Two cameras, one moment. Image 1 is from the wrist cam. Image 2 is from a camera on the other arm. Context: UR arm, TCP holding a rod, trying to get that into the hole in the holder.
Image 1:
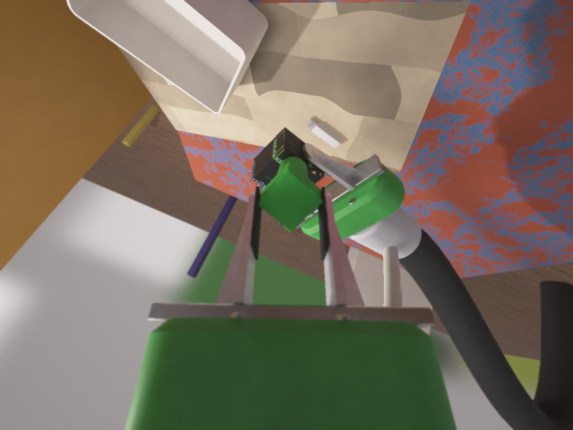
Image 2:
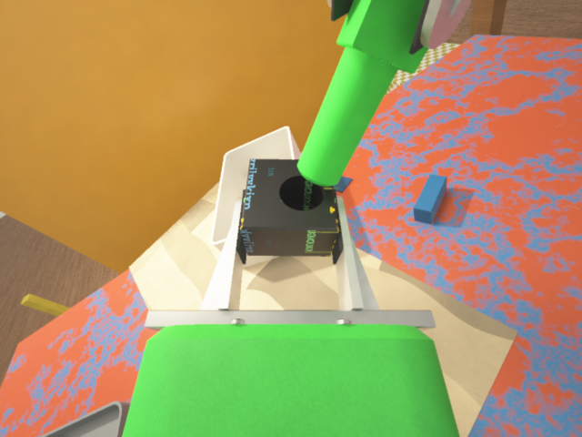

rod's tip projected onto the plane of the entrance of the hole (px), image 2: [315, 182]
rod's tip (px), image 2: [316, 176]
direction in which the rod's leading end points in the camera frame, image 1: [0.06, -0.37, 0.93]
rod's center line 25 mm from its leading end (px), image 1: [292, 178]
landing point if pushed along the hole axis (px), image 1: [293, 166]
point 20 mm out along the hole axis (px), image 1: [293, 194]
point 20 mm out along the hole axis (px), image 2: [304, 158]

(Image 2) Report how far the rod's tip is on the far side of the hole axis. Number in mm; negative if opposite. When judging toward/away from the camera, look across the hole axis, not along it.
7

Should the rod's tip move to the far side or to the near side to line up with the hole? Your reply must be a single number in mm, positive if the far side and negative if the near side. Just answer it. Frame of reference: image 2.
-7
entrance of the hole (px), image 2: [302, 192]

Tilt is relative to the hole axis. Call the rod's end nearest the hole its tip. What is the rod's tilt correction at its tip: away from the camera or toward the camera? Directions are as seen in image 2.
The tip needs 22.8° away from the camera.

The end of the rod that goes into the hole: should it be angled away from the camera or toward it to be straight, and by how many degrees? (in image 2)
Away from the camera, 22.8°
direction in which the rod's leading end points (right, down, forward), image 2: [-0.34, 0.77, 0.54]
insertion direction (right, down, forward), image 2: [0.00, 0.57, 0.82]

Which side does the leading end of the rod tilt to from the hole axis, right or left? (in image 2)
left

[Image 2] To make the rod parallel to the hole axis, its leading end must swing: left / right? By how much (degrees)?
16.9 degrees right
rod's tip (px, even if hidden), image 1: [293, 170]
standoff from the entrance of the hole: 4 mm
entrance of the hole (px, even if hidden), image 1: [293, 175]

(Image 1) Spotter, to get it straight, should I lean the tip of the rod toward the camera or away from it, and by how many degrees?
Toward the camera, 28.0°
